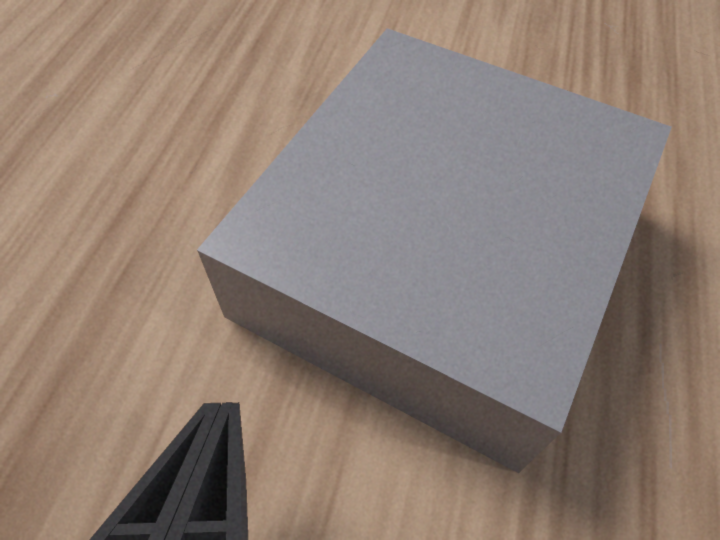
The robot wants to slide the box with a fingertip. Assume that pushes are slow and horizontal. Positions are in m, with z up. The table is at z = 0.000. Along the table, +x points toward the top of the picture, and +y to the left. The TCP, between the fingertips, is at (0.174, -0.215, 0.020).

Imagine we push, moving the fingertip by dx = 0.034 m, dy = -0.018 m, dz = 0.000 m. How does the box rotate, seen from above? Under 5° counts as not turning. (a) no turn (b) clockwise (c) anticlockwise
b

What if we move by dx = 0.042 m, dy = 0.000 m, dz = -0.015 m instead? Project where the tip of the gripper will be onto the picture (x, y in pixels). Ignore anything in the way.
(260, 279)

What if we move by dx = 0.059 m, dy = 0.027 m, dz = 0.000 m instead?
(138, 177)
